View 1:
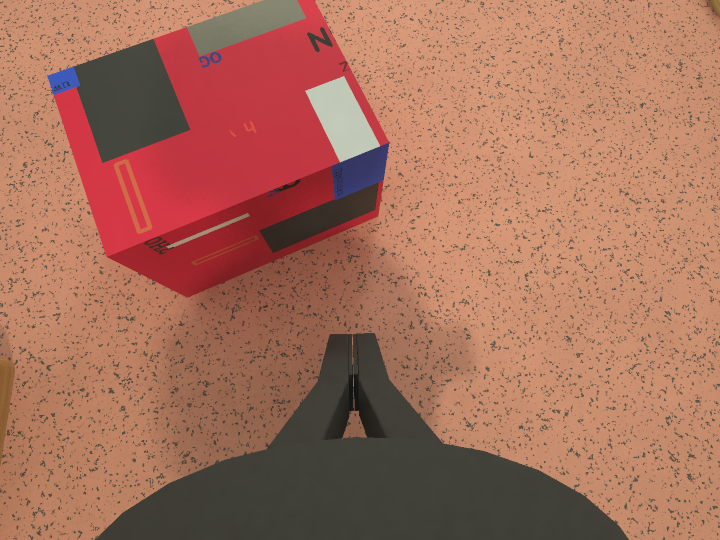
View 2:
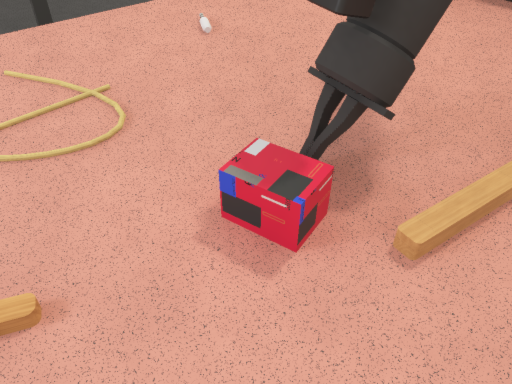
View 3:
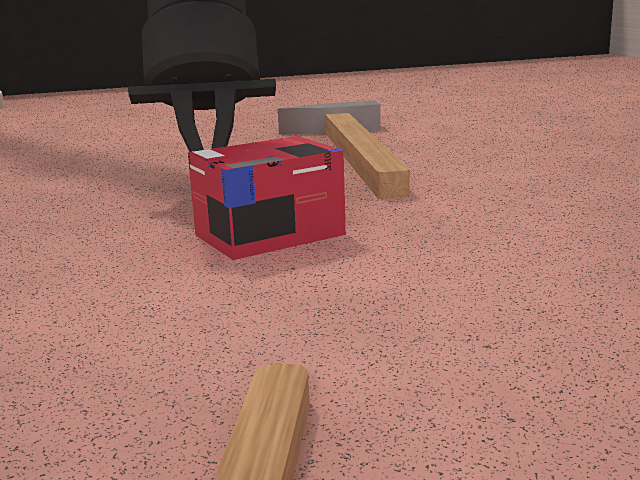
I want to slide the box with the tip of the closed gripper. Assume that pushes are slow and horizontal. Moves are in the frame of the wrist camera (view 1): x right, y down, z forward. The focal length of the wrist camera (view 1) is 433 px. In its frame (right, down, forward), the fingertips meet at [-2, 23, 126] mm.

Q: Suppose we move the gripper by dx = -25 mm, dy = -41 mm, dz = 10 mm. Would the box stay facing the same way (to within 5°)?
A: Yes.

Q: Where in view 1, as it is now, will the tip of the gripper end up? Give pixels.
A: [273, 213]

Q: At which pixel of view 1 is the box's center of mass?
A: [240, 158]

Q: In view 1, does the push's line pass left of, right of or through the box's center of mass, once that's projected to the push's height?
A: Through it
